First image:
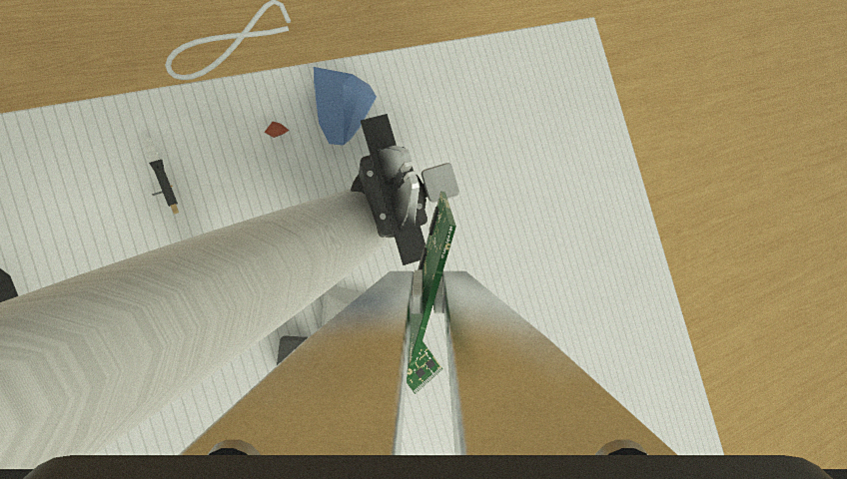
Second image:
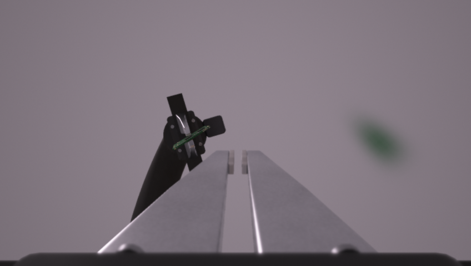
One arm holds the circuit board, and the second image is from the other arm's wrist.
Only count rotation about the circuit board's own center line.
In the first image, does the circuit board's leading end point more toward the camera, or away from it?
Away

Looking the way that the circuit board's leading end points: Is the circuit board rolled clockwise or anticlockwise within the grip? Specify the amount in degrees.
Clockwise, 15°

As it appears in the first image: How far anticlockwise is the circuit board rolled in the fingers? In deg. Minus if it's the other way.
-15
